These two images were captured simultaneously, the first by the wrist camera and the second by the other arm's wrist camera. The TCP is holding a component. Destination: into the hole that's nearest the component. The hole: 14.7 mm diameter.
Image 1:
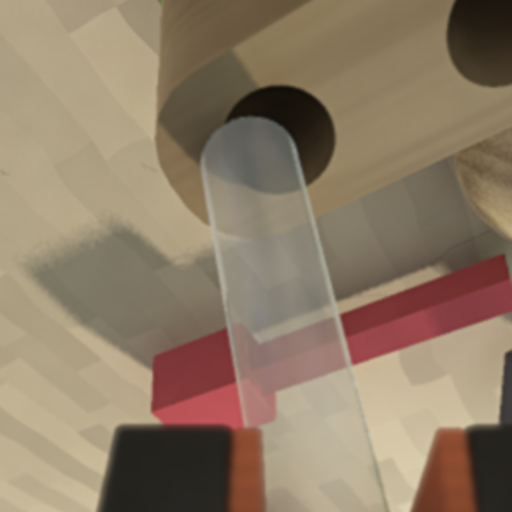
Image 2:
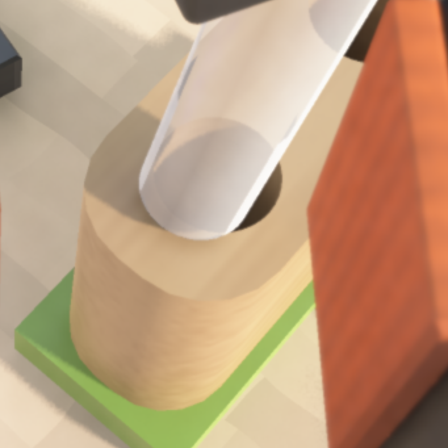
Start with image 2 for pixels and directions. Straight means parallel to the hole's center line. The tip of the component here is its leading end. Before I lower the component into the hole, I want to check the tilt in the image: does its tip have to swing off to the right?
Yes
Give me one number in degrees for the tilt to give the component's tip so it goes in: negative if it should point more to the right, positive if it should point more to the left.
-5°
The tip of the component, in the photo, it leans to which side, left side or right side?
left
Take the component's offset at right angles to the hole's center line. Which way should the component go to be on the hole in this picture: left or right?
right
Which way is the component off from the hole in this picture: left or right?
left
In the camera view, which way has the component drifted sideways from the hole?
To the left
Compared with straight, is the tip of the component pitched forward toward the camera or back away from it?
The tip is pitched forward toward the camera.
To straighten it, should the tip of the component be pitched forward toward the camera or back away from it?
The tip should be pitched back away from the camera.
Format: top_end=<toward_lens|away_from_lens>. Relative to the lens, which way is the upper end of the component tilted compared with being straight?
top_end=away_from_lens
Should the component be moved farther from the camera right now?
Yes
